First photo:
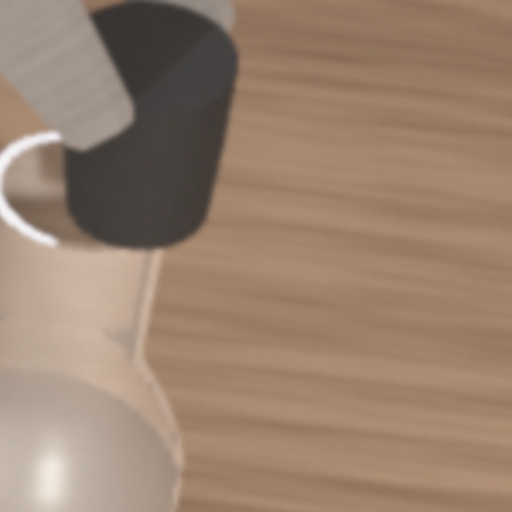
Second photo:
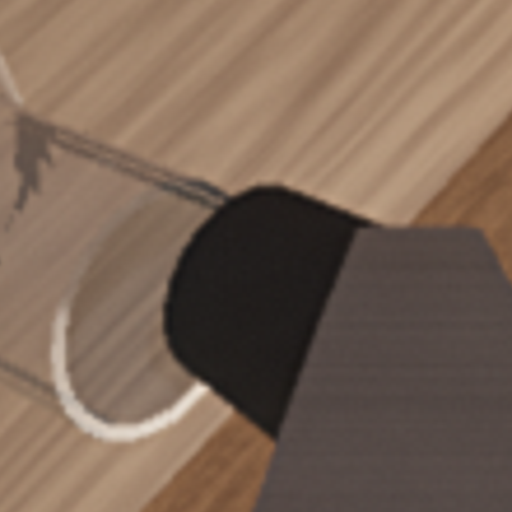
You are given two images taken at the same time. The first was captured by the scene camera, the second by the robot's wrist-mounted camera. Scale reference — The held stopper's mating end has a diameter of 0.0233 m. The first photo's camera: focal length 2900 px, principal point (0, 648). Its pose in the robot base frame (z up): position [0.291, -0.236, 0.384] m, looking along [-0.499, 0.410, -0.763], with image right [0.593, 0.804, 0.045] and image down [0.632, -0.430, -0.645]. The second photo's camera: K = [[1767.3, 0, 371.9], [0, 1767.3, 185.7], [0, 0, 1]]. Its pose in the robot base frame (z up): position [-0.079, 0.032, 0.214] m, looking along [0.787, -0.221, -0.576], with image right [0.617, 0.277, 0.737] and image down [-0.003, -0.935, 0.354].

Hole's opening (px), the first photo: (80, 190)
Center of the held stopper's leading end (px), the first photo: (137, 201)
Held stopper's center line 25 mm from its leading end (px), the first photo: (149, 64)
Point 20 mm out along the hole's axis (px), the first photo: (100, 81)
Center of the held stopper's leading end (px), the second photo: (241, 280)
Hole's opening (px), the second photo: (158, 310)
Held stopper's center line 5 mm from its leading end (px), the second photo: (276, 300)
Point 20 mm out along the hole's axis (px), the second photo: (311, 382)
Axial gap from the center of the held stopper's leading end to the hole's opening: 0.27 cm
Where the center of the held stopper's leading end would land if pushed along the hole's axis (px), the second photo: (222, 272)
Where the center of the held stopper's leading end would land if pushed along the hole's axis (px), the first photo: (134, 216)
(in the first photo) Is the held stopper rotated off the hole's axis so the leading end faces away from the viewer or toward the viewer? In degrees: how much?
Away, 3 degrees
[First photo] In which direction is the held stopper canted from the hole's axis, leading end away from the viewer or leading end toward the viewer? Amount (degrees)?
Away, 3 degrees
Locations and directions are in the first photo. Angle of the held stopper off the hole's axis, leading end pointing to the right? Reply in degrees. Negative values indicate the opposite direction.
+5
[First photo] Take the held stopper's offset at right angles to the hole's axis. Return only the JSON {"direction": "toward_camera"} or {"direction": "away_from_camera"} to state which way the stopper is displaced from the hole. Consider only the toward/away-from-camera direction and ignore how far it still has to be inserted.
{"direction": "toward_camera"}
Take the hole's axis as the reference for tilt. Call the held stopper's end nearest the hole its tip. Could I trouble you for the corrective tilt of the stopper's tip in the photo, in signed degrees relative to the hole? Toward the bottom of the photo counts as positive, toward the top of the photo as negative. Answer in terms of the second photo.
+5°
